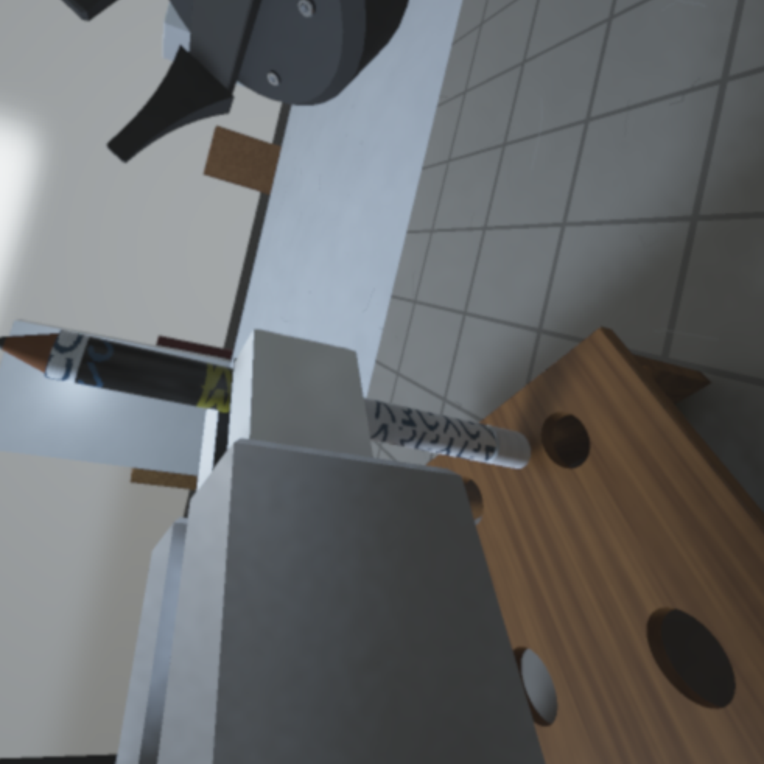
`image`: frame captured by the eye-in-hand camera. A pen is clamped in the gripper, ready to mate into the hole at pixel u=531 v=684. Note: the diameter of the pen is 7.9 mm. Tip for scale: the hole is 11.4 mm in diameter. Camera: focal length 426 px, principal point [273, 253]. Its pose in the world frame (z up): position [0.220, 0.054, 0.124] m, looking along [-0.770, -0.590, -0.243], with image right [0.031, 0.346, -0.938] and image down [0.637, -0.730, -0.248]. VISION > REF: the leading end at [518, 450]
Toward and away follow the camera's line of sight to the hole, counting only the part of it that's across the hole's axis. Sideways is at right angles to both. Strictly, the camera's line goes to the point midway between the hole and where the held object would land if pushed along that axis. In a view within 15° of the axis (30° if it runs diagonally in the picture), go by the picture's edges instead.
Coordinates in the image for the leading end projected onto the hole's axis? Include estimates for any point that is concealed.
[525, 684]
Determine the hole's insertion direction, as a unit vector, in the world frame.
[0.00, 0.00, -1.00]
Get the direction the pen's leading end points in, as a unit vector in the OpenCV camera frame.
[0.91, 0.29, 0.29]
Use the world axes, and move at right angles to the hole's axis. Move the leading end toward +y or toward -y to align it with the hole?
-y
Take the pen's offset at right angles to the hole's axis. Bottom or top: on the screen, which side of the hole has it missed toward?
top
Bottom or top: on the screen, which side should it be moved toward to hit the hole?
bottom
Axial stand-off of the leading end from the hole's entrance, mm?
1.7 mm
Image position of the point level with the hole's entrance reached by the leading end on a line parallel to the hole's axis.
[524, 451]
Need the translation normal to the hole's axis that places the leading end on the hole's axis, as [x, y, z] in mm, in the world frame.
[36.4, -23.3, 0.0]
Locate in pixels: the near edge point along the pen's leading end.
[529, 448]
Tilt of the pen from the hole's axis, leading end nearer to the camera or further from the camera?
Further
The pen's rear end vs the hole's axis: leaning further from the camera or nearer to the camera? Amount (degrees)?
Nearer, 4°
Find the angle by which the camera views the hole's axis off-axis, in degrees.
47°
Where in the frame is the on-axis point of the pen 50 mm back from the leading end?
[330, 410]
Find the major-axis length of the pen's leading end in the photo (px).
28 px
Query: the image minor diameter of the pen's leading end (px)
21 px
